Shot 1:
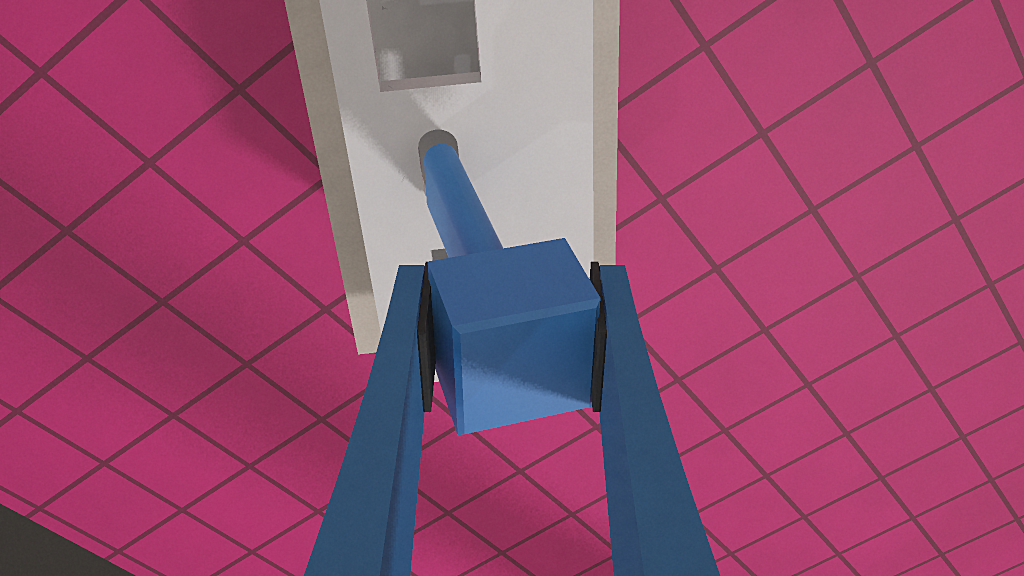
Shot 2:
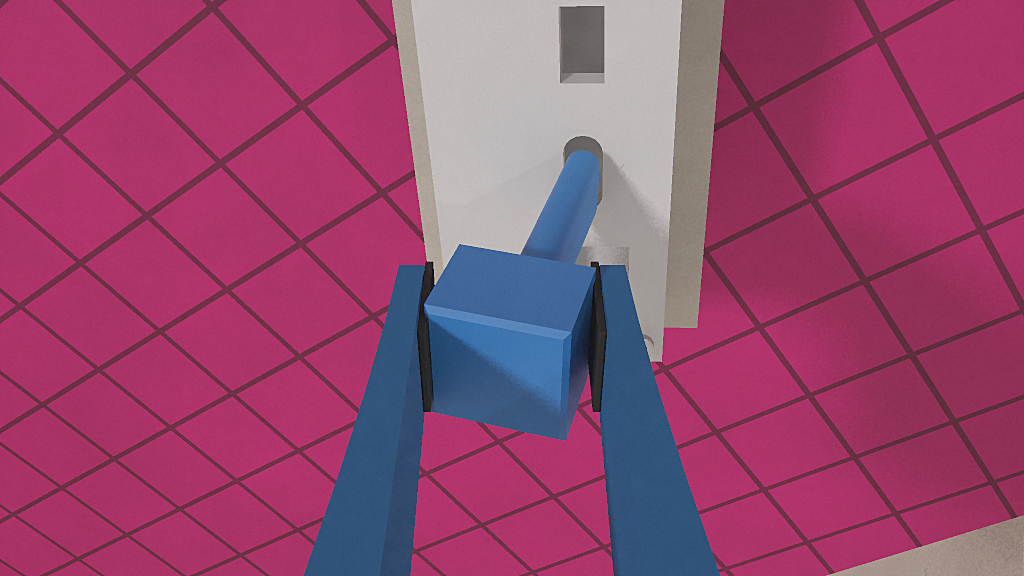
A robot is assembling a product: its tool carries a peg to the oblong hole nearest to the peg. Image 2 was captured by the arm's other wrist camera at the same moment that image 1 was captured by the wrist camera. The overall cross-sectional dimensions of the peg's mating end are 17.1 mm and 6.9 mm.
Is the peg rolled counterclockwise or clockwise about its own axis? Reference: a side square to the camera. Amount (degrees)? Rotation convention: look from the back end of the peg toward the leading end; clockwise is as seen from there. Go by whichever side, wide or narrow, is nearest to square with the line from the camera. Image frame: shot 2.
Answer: 18° counterclockwise
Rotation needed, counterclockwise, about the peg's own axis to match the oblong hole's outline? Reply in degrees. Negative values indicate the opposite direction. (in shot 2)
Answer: 3
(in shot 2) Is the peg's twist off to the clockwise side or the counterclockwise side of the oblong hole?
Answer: clockwise
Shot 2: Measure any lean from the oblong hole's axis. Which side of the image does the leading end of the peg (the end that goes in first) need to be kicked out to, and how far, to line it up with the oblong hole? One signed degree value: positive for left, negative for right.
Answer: 11°
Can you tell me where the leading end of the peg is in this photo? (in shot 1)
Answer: (441, 179)
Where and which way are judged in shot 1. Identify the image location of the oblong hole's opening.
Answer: (440, 168)
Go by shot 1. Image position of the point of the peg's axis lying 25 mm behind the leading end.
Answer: (471, 246)
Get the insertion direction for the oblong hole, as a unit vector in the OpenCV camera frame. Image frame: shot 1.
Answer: [-0.10, -0.61, 0.78]
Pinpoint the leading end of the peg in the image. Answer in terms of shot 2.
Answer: (582, 186)
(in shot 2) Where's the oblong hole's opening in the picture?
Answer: (583, 174)
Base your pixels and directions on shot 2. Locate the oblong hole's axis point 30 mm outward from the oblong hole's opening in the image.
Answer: (575, 256)
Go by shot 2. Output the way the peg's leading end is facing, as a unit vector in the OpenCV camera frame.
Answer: [0.28, -0.59, 0.76]
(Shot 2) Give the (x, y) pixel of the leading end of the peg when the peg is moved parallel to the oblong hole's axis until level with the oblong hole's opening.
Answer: (583, 174)
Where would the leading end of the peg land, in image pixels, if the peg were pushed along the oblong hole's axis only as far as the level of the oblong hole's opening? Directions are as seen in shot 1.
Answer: (440, 168)
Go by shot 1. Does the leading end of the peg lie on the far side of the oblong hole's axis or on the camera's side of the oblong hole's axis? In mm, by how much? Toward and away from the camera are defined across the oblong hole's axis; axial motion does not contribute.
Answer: 0 mm
